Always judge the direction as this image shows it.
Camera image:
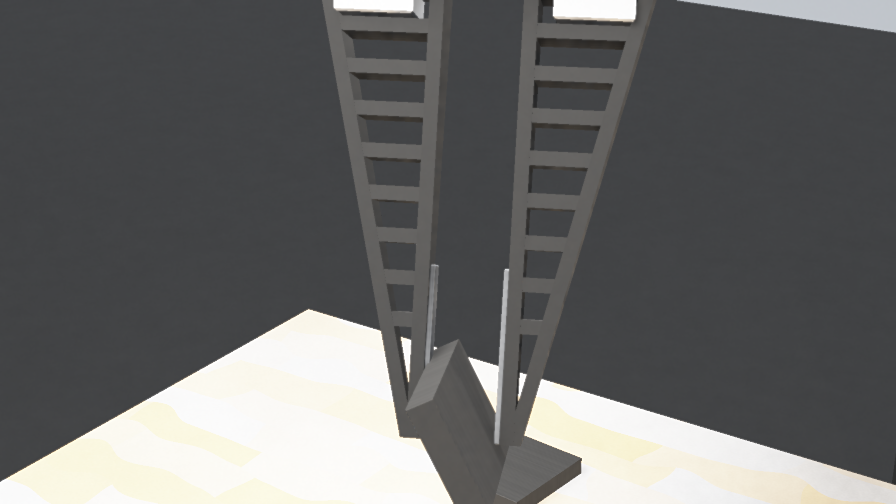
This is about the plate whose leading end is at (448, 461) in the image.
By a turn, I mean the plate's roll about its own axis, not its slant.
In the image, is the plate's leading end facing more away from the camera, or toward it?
toward
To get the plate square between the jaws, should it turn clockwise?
yes
